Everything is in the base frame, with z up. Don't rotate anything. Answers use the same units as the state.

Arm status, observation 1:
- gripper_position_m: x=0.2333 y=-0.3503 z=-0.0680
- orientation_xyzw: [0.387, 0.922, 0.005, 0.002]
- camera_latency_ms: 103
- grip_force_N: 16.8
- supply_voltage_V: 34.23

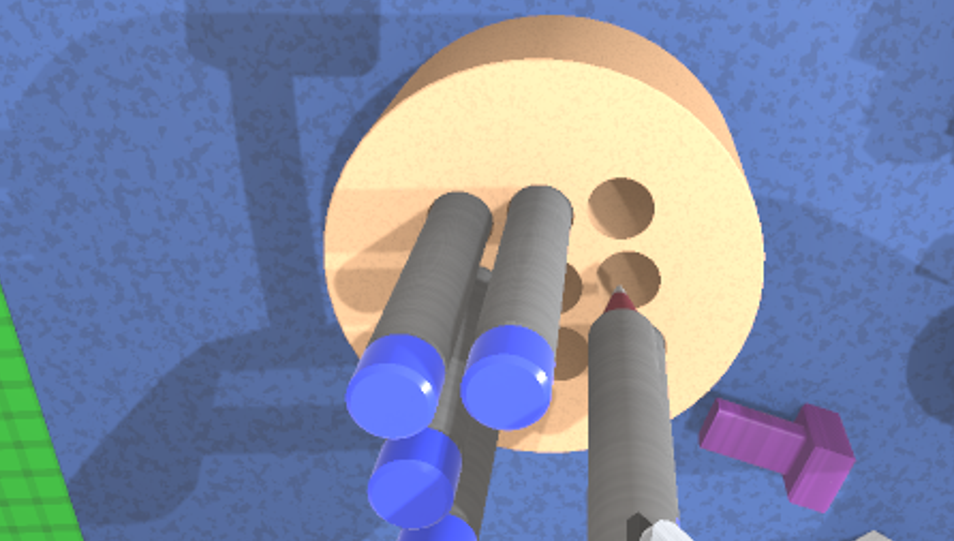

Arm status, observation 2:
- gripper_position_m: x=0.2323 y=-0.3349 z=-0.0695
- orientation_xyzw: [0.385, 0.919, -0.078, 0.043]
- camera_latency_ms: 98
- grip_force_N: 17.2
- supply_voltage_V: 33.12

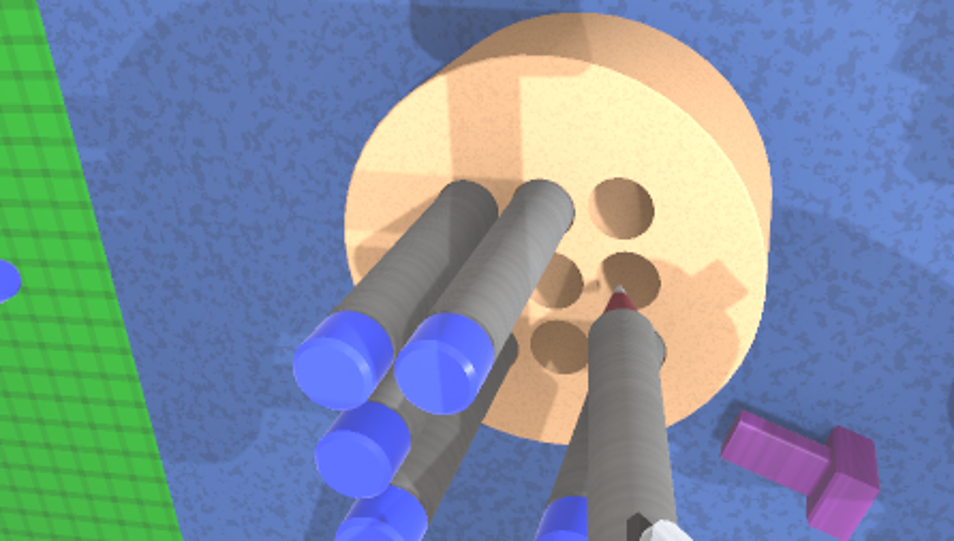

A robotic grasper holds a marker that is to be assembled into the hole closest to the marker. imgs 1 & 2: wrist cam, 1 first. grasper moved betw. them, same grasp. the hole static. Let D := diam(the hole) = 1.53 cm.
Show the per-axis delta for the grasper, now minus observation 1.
x=-0.0010 y=0.0154 z=-0.0015
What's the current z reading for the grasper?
-0.0695 m
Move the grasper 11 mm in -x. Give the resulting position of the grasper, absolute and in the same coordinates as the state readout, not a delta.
x=0.2213 y=-0.3349 z=-0.0695
